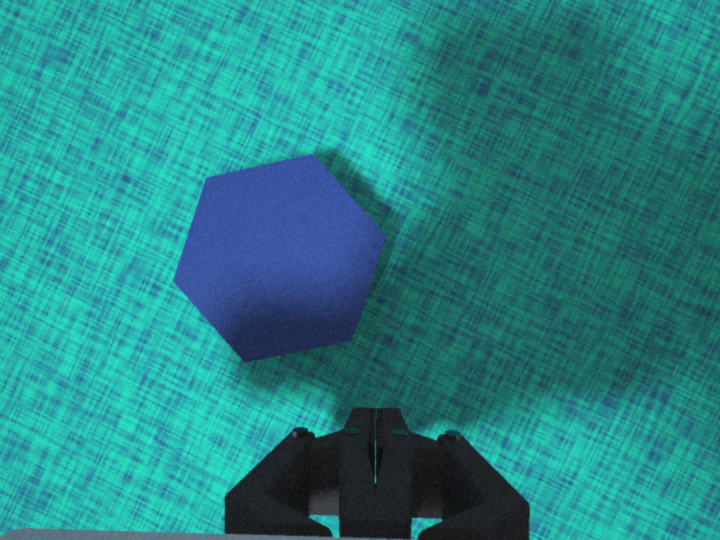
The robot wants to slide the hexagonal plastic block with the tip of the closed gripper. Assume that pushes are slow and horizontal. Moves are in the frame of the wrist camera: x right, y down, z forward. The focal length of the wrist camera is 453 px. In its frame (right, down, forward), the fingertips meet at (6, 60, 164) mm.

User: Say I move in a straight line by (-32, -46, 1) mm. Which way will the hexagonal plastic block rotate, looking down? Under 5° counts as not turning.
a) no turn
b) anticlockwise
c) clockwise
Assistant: c

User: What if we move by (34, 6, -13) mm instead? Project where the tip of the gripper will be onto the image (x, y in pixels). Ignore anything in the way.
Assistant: (478, 464)

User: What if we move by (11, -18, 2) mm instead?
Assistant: (407, 382)
